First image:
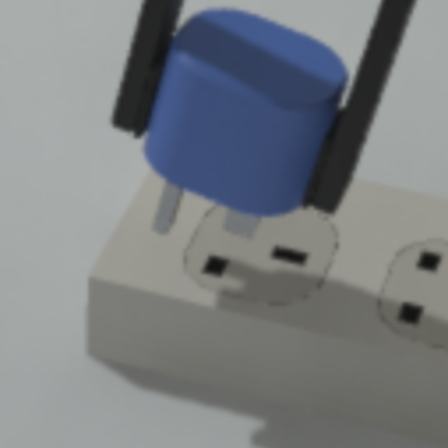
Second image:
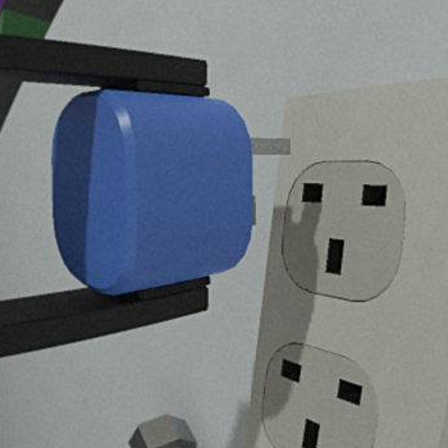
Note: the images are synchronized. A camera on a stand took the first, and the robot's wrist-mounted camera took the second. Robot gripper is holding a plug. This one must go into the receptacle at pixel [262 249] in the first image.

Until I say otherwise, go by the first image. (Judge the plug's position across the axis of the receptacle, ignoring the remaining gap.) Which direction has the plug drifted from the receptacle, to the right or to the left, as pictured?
It has drifted to the left.
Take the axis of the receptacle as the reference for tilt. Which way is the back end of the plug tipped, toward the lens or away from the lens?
Away from the lens
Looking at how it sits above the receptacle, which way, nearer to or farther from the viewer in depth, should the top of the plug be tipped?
Toward the viewer
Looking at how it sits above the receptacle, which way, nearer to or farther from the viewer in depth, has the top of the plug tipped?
Away from the viewer
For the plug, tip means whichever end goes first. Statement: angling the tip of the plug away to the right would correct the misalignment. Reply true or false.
true
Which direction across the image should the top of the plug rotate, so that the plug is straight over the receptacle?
Left
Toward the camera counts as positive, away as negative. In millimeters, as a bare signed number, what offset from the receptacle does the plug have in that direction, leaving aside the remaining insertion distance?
13
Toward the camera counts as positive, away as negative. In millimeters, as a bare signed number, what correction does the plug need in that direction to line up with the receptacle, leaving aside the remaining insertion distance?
-13
